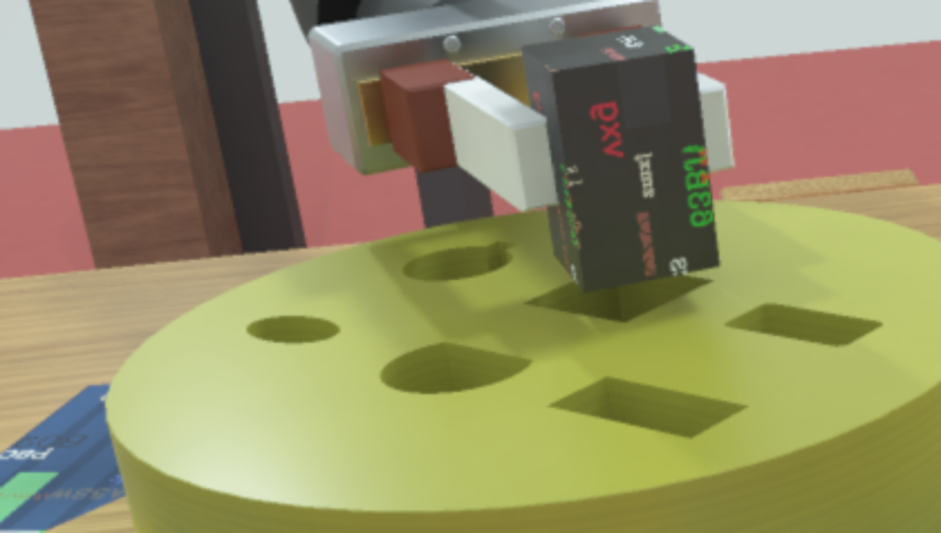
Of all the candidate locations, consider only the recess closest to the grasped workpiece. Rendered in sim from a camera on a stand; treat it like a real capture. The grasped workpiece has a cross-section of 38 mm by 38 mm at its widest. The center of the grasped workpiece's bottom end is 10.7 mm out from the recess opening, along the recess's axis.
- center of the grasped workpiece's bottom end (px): [635, 261]
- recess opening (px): [619, 291]
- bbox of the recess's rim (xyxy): [521, 263, 715, 322]
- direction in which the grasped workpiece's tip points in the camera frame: [0.08, 0.90, 0.43]
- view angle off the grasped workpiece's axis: 72.7 degrees
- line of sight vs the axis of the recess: 72.0 degrees
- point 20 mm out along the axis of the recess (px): [610, 223]
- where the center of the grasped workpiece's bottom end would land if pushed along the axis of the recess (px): [640, 297]
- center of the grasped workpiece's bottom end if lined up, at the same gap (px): [614, 255]
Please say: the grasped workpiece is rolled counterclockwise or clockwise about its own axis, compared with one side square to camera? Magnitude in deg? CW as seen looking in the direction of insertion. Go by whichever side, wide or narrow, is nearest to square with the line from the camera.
12.3 degrees counterclockwise
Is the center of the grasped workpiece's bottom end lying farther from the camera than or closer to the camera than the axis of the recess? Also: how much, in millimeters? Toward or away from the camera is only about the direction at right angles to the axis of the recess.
8 mm closer
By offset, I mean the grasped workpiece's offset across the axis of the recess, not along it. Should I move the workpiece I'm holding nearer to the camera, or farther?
I should move it farther.
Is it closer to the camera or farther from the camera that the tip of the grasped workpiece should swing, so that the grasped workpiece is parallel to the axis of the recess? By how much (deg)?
0.1 degrees closer
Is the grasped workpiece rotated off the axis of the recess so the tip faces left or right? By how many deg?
0.7 degrees right
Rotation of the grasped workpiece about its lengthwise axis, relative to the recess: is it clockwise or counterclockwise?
clockwise
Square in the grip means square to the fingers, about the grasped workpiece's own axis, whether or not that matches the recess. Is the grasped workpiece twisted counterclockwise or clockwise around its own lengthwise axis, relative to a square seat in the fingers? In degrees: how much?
5.8 degrees clockwise
